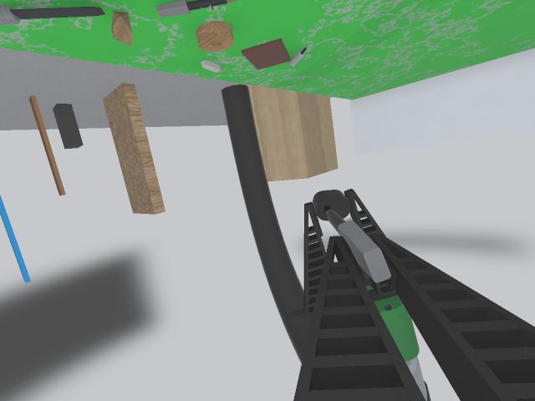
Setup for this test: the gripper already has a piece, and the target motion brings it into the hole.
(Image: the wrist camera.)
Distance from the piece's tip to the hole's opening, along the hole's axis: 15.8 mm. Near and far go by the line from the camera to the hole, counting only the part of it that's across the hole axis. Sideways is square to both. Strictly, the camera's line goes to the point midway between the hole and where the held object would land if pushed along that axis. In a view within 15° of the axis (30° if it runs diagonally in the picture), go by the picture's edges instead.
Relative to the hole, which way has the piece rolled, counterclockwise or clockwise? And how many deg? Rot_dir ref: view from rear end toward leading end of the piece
Hard to tell from this view: somewhere between 8.0° counterclockwise and 45.0° counterclockwise. A closer look or another angle would help.

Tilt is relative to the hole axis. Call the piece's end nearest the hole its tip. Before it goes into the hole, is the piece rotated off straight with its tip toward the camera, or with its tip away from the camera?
It's rotated with its tip away from the camera.

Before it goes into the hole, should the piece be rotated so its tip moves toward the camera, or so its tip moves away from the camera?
It should be rotated so its tip moves toward the camera.

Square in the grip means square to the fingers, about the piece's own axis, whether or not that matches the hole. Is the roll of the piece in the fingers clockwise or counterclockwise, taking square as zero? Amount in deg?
Unclear from this view: probably between 8.0° clockwise and 29.0° counterclockwise. I'd look again from closer, or from another side.

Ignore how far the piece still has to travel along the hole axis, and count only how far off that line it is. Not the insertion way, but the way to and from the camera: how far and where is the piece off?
4.4 mm too close to the camera
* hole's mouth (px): (327, 209)
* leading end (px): (329, 213)
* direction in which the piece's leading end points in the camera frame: [0.06, -0.15, 0.99]
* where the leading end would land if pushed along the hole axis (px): (324, 204)
